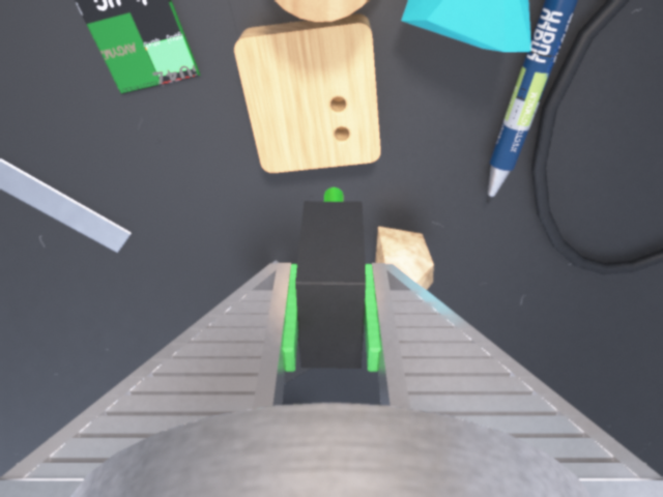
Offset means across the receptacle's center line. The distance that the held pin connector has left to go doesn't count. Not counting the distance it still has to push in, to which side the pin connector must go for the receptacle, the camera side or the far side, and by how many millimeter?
To the far side, 5 mm.
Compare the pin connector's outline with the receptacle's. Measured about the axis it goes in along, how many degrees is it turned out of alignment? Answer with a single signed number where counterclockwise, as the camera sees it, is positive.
-7.1 degrees
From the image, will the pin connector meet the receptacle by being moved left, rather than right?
No
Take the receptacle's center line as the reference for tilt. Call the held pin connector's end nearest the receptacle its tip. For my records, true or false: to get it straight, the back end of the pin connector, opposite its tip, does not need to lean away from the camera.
True
